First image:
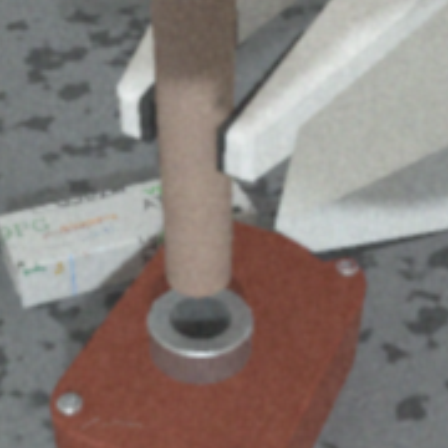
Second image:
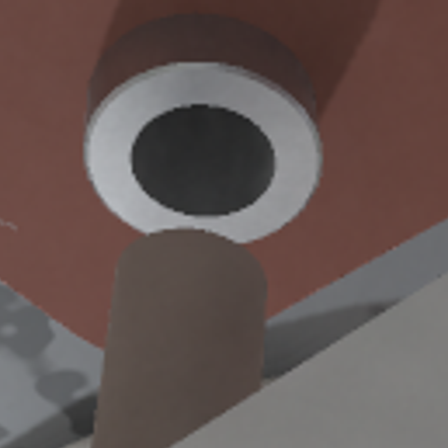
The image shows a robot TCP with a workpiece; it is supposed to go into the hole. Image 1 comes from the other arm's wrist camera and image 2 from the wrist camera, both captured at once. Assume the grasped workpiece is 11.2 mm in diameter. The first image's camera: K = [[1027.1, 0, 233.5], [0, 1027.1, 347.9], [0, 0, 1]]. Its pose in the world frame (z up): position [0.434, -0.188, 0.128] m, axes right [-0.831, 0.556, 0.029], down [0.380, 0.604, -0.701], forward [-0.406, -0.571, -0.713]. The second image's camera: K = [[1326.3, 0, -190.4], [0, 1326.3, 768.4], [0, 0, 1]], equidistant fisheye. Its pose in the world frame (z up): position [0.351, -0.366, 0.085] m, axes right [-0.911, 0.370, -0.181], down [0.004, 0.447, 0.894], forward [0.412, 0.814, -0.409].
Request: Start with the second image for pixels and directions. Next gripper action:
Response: Swing the workpiece's rear end 4 degrees right and 6 degrees toward the camera, pivoting on its tip. Shift the workpiece 1 mm right and 1 mm toward the camera. Then guide it straight in.
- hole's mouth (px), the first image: [200, 317]
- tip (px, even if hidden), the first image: [198, 276]
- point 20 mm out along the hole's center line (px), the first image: [201, 230]
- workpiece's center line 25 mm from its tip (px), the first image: [196, 167]
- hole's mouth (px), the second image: [203, 162]
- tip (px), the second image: [192, 268]
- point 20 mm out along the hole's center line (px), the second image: [205, 340]
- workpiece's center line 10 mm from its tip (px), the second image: [182, 374]
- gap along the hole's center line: 11 mm
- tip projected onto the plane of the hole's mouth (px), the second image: [191, 175]
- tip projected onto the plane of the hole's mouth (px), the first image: [198, 323]
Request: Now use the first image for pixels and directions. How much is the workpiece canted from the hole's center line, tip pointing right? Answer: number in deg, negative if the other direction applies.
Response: 1
